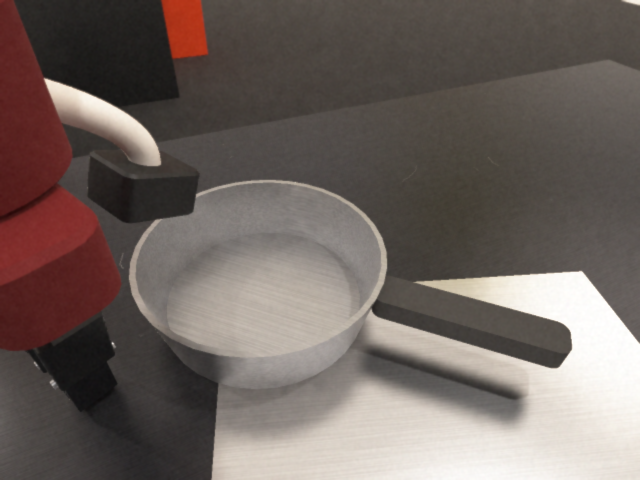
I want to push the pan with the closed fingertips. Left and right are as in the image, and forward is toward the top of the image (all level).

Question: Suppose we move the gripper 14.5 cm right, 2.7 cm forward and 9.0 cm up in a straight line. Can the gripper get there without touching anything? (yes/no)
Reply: no
